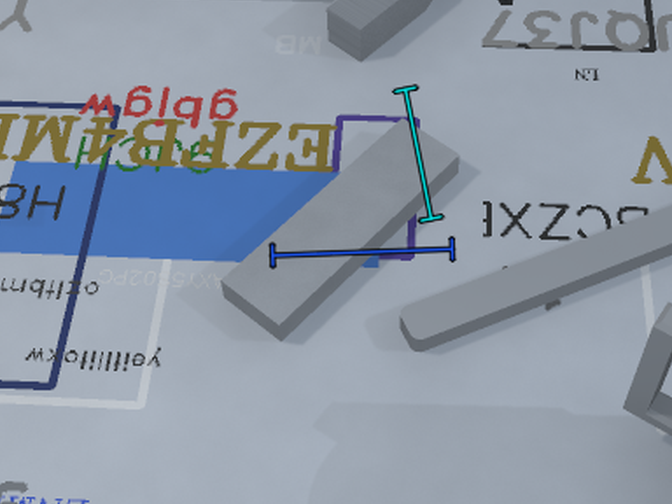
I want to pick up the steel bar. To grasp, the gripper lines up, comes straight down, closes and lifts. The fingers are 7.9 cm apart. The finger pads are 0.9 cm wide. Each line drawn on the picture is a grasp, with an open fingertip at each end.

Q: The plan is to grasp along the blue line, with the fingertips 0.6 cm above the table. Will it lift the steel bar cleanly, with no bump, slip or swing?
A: No
